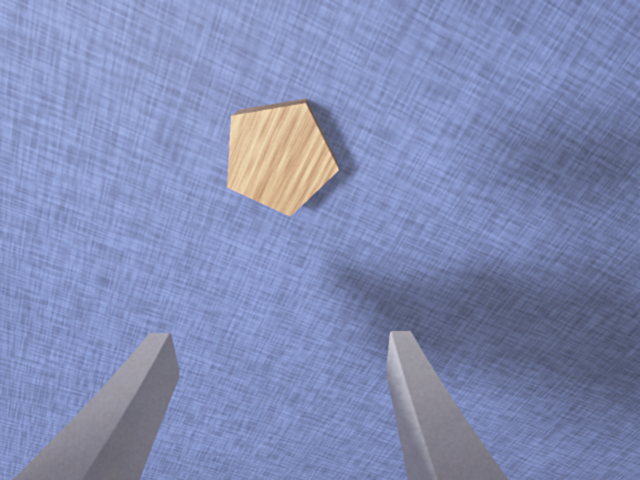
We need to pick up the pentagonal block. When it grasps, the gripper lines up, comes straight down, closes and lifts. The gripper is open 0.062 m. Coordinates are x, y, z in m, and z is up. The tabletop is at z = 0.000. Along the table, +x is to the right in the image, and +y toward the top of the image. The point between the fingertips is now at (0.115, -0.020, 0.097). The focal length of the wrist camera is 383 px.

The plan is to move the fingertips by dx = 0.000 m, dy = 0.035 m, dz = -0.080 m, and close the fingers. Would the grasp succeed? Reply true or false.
true

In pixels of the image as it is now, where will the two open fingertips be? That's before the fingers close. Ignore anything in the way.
(222, 164) and (363, 163)
